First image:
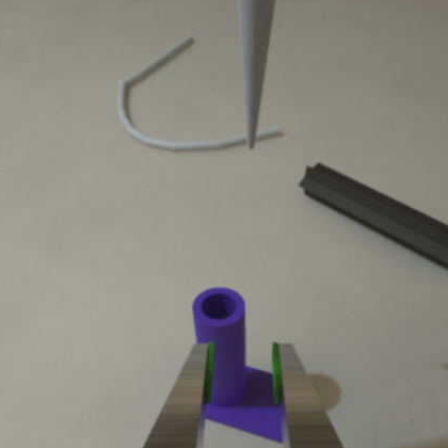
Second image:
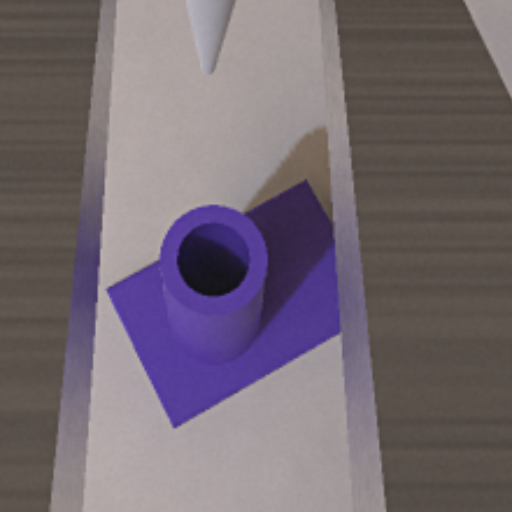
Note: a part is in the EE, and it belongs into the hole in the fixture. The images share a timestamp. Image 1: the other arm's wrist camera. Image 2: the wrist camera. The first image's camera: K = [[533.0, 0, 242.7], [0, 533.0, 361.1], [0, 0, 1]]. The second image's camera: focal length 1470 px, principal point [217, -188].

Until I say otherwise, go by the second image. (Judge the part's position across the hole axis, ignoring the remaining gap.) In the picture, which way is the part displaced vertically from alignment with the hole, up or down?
Up
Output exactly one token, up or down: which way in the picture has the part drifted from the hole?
up
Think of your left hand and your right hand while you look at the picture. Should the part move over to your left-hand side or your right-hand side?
It should move over to the right-hand side.
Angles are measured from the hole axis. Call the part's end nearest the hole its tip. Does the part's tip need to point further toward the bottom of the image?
No
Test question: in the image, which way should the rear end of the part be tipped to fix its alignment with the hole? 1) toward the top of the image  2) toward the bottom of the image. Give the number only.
2
